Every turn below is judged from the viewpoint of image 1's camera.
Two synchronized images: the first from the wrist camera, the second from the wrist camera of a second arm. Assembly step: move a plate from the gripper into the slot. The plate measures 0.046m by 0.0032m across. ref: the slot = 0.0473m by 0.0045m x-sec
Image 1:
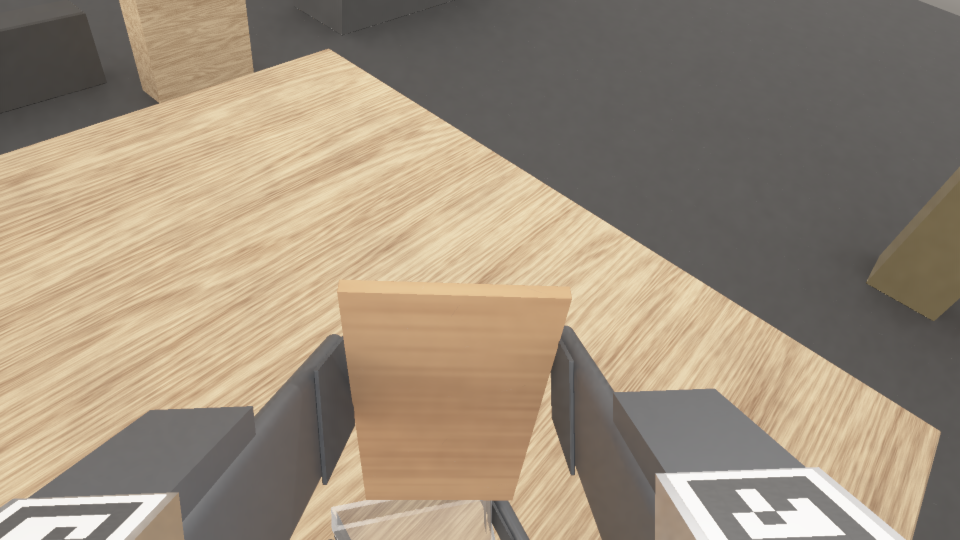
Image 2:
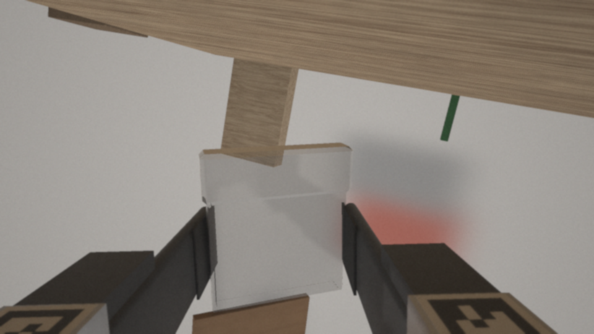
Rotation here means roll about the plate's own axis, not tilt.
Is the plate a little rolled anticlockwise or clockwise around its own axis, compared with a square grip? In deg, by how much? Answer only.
0.0 deg
